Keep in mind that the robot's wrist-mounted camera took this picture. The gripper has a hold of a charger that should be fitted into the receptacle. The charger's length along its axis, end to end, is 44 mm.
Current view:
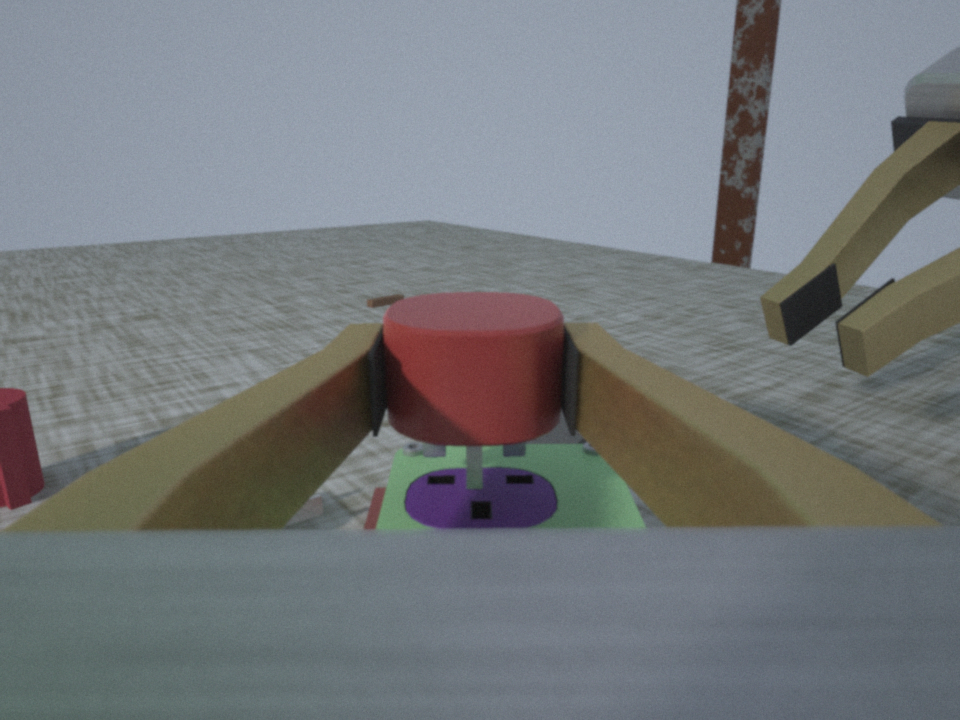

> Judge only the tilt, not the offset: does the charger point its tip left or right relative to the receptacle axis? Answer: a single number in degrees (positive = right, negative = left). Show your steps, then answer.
Tip at [474, 469]
30 mm back along its center line: [473, 362]
If it were straight, that would be at [473, 362]
The difference has a component of 0.1 px left
At about 3.95 px/mm, that's 0.1 / 3.95 = 0.0 mm
Its rear end leans asin(0.0 / 30) = 0° that way
So: 0
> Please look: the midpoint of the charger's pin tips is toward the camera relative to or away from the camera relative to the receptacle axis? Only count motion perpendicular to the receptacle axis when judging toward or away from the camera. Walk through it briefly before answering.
Tip at [474, 469], receptacle at [480, 495]
Gap along the axis ≈ 7.1 mm
Pushed straight in, it lands at [474, 493]
Its miss has a component of 2.1 px away from the camera
Scale that way ≈ 1.8 px/mm
Offset = 2.1 / 1.8 = 1.2 mm
So: Away
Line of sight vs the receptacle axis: 62°
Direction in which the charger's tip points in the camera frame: [0.00, 0.96, 0.30]
